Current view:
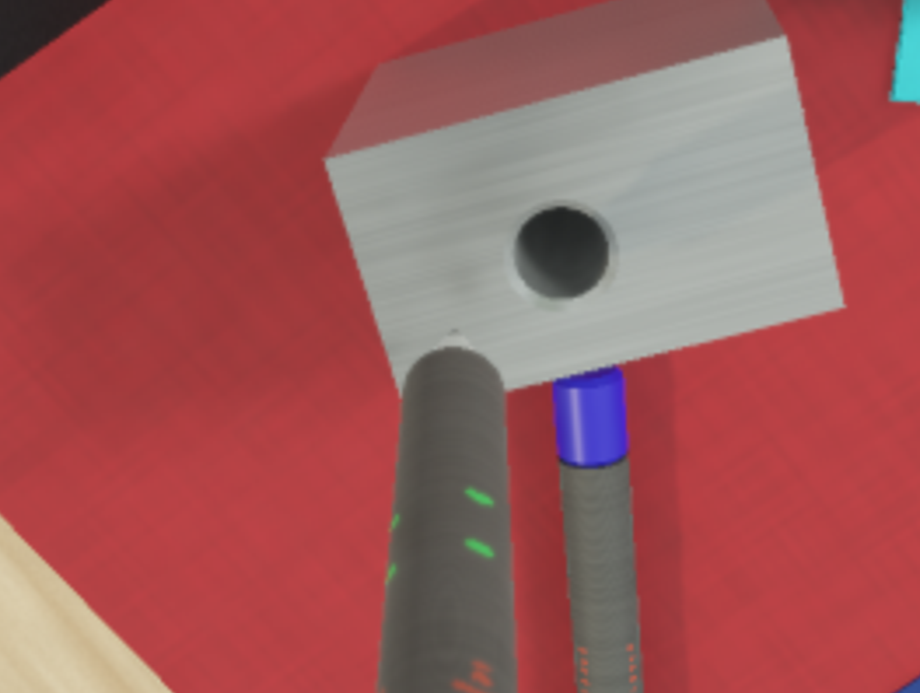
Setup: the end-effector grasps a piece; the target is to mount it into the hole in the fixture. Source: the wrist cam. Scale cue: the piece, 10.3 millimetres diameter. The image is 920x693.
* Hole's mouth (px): [561, 256]
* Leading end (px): [455, 333]
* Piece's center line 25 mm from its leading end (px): [453, 425]
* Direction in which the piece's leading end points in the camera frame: [-0.03, -0.43, 0.90]
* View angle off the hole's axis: 17°
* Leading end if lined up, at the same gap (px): [560, 274]
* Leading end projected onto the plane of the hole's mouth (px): [459, 313]
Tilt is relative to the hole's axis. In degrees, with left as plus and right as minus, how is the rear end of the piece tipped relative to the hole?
-4°
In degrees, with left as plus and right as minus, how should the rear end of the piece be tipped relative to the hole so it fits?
+4°
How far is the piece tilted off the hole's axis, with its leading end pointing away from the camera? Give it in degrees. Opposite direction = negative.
-1
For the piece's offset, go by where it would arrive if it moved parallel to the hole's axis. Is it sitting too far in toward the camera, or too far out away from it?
Too far out away from it
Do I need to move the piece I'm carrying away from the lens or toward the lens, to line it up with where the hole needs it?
I need to move it toward the lens.
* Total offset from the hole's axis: 13 mm
